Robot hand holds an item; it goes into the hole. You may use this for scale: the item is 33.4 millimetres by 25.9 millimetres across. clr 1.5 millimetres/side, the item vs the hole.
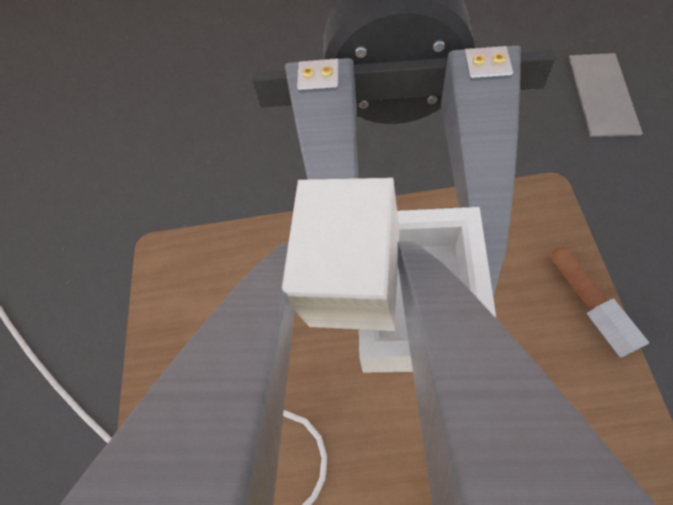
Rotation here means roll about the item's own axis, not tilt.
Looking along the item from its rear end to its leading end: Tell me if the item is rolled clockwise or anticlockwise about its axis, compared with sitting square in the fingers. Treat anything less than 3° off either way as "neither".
clockwise
